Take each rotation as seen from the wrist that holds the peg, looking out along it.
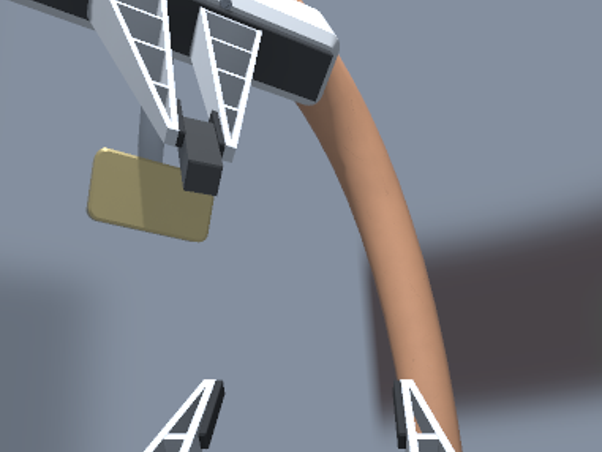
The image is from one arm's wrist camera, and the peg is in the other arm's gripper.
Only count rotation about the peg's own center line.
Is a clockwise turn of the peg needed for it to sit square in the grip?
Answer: no
